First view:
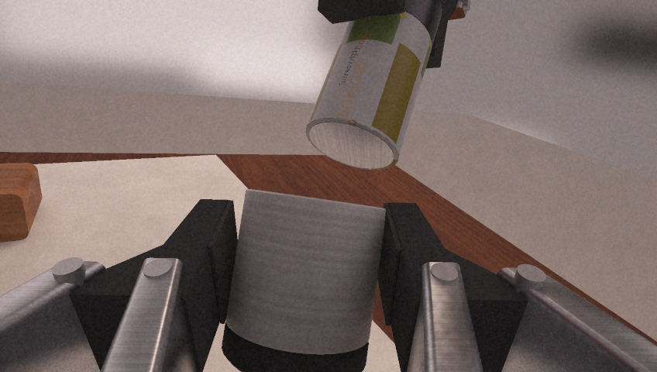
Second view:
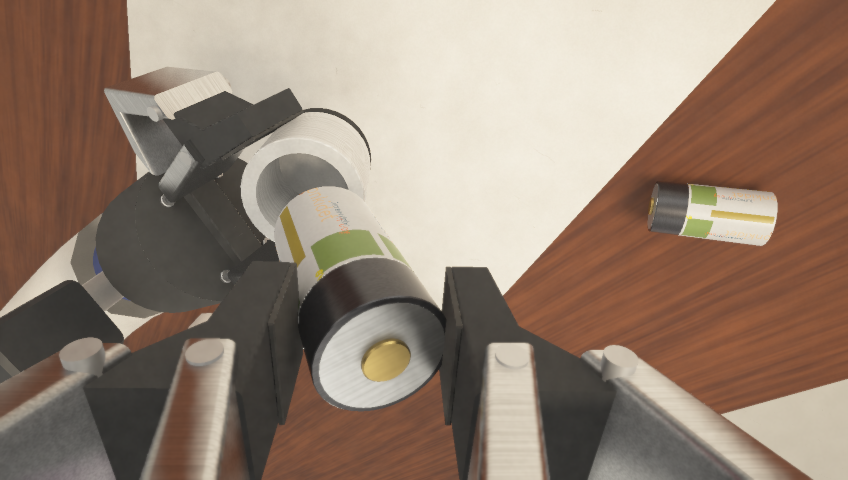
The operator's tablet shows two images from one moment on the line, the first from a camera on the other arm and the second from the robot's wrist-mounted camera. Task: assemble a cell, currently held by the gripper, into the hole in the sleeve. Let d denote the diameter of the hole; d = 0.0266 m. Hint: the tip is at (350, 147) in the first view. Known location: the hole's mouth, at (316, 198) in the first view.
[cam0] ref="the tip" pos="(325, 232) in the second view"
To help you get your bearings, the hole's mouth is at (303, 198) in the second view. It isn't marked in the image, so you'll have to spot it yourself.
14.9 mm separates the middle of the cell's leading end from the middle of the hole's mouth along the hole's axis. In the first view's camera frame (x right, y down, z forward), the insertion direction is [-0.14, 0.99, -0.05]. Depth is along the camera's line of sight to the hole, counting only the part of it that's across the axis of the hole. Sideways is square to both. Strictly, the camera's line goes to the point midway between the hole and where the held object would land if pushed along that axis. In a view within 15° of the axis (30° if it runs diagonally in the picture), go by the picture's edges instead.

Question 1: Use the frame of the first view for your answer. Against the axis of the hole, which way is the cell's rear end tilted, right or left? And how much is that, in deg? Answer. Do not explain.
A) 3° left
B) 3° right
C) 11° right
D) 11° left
C

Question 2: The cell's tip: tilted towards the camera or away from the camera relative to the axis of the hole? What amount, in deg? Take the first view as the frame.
towards, 16°

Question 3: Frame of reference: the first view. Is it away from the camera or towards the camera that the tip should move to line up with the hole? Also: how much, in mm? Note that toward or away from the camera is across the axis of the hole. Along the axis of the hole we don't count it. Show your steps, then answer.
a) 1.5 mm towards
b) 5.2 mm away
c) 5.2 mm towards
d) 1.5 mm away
The first view: tip at (350, 147), hole at (316, 198)
The second view: tip at (325, 232), hole at (303, 198)
Let g be the gap along the axis, d the offset away from the first view's camera, and s the offset to the right in the first view
s ≈ 6.8 mm
In the first view it looks 14.8 mm out along the axis: 1.0 g - 0.01 d = 14.8
In the second view it looks 5.8 mm out along the axis: 0.42 g - 0.75 d + 0.51 s = 5.8
Solving: g = 14.9 mm, d = 5.2 mm
Answer: c
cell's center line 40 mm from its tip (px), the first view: (390, 33)
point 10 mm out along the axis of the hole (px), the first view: (322, 159)
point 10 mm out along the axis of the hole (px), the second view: (296, 212)
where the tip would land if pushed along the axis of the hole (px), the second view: (332, 209)
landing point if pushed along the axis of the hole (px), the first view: (342, 202)
